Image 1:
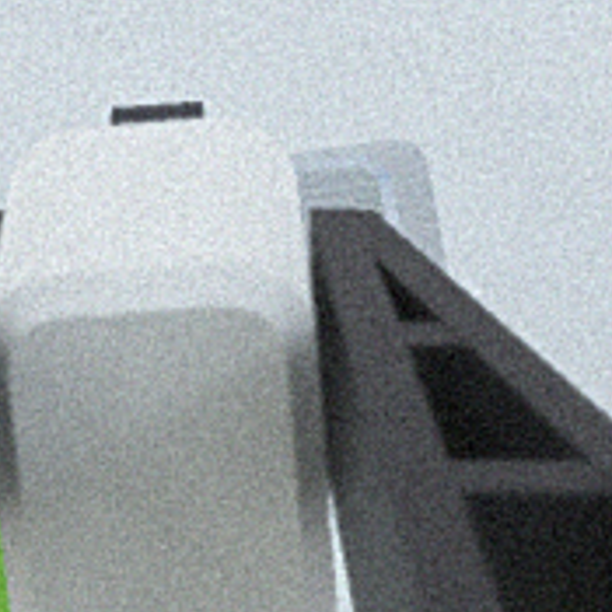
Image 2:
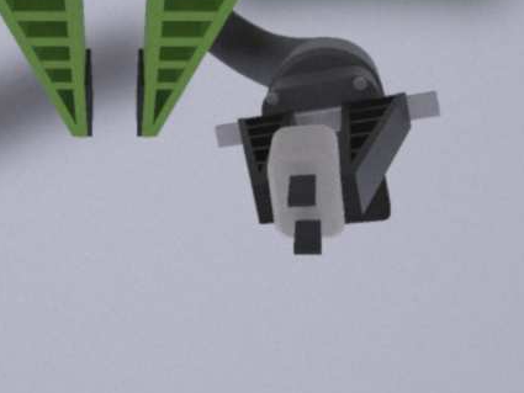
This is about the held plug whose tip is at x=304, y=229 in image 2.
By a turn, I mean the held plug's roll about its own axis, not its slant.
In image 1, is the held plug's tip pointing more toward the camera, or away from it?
away
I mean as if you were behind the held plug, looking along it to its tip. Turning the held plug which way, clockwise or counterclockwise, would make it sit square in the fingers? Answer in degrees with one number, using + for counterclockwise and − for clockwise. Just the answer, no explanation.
-5
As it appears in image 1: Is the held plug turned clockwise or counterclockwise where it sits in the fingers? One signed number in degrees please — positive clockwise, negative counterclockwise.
-5
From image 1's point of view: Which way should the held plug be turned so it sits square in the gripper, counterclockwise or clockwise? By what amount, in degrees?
clockwise, 5°
